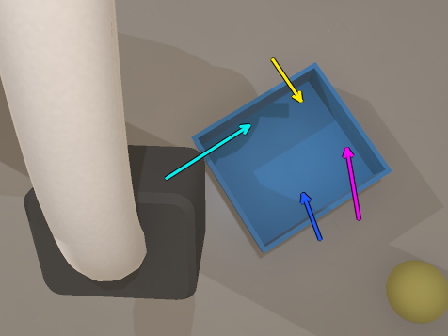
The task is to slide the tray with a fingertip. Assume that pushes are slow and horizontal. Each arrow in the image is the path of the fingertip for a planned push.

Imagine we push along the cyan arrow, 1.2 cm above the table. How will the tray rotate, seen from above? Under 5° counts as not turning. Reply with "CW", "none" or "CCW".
CW
